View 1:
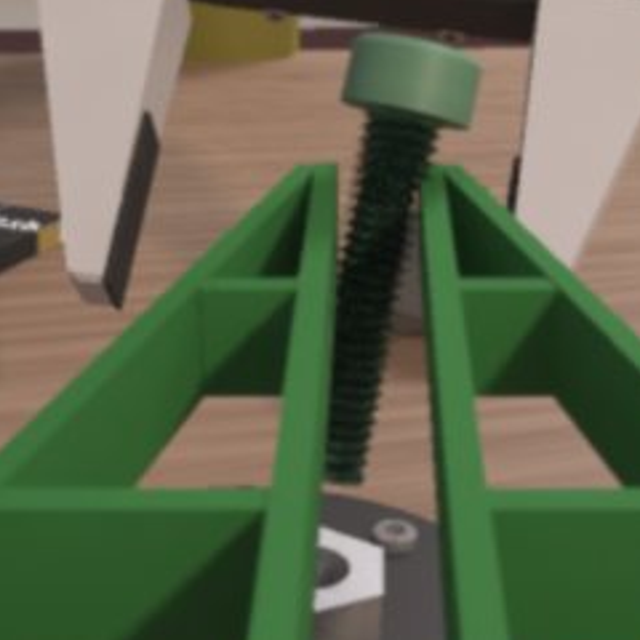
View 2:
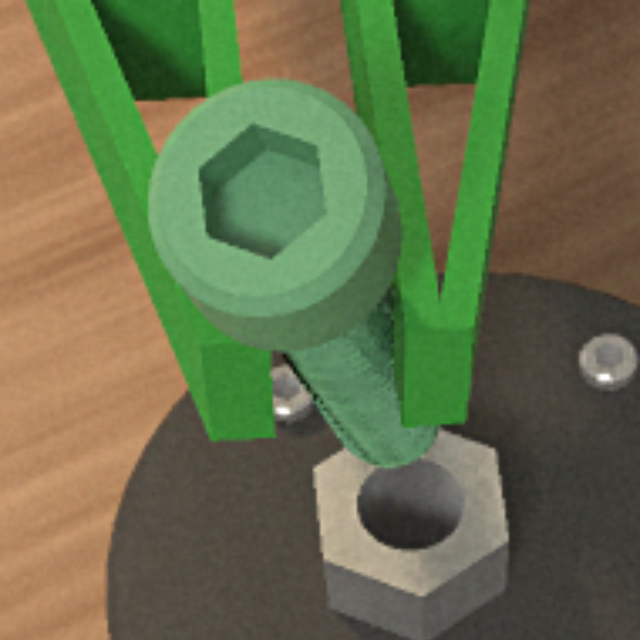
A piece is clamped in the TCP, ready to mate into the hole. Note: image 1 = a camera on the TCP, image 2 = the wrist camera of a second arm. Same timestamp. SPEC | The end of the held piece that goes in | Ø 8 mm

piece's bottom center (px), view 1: [323, 476]
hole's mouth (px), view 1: [306, 566]
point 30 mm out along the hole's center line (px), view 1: [320, 267]
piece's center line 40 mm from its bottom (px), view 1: [418, 55]
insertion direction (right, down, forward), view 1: [-0.06, 0.96, 0.28]
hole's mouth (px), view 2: [410, 503]
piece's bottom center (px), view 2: [390, 416]
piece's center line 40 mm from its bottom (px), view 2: [264, 196]
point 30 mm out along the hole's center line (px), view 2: [402, 244]
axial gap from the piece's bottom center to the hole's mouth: 10 mm
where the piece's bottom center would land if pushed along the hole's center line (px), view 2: [394, 492]
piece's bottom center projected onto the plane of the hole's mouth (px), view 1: [318, 573]
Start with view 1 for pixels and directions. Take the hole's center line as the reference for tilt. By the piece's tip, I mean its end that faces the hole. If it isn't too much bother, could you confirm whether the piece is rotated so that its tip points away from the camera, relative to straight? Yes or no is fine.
No
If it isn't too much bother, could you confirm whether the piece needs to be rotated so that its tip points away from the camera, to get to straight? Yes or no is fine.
Yes
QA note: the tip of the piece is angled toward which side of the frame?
Left
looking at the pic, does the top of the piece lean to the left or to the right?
right
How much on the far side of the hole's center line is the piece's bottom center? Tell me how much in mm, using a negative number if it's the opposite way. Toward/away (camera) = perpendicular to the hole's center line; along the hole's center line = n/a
-1
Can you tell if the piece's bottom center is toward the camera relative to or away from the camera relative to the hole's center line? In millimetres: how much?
toward, 1 mm
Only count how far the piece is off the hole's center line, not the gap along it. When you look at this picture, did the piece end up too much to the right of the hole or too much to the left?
right
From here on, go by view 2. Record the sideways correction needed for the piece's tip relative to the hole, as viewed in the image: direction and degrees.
Left, 8°
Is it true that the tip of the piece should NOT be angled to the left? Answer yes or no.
no
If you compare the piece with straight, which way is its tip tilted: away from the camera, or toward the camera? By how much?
Away from the camera, 18 degrees
